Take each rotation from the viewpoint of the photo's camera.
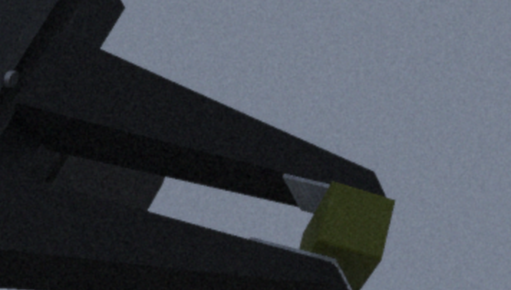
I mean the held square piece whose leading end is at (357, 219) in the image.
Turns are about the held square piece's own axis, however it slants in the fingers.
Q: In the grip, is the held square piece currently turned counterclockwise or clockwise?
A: counterclockwise
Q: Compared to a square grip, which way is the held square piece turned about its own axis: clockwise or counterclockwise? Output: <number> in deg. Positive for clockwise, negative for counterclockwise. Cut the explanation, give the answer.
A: -12
